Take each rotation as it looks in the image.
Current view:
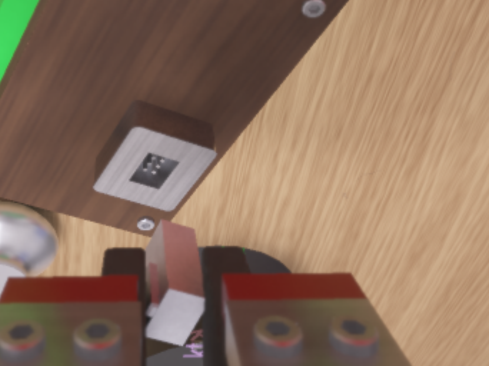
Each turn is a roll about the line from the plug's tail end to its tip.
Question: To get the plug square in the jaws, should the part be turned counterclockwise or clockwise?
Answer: counterclockwise
